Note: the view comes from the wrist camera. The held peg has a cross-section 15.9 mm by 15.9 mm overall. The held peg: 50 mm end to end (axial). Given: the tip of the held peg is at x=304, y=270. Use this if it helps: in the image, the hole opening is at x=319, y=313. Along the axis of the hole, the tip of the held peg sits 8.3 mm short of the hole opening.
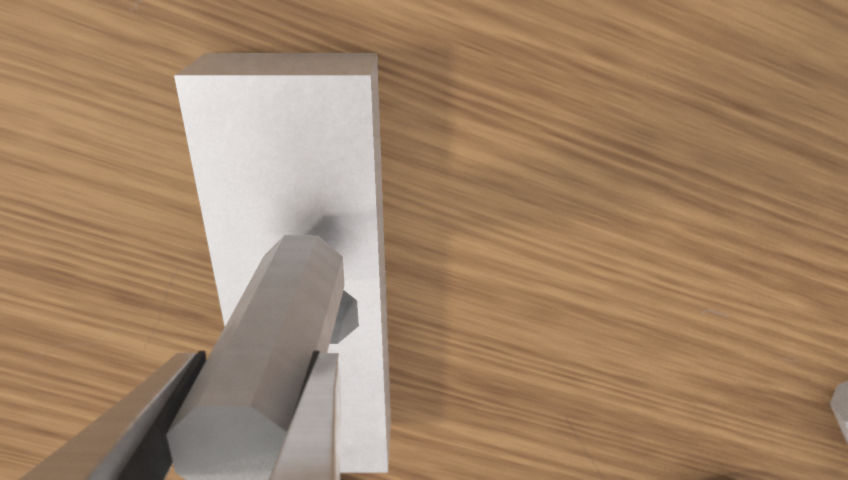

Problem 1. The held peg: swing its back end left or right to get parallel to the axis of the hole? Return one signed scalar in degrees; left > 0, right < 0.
-2

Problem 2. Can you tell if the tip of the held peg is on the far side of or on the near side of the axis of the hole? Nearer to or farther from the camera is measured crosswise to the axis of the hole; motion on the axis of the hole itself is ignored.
near side

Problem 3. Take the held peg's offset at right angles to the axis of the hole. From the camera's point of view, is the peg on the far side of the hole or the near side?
The near side

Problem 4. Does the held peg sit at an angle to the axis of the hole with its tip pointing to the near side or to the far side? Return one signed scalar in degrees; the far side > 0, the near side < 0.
4

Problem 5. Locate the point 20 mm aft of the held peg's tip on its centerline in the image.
x=282, y=326

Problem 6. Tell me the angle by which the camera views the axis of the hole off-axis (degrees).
38

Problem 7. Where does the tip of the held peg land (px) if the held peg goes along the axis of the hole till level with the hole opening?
x=311, y=249

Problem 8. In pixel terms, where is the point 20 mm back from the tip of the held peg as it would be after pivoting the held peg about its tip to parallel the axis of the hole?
x=284, y=333
